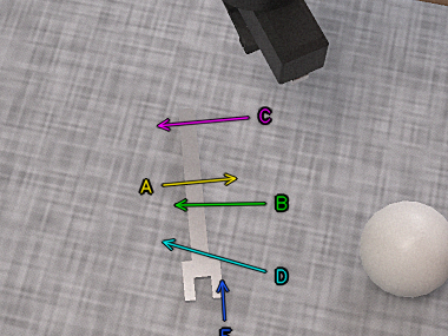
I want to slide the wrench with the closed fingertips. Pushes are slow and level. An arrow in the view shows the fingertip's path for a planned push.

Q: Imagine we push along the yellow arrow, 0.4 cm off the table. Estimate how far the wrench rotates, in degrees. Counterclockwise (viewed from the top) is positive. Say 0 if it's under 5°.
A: -35
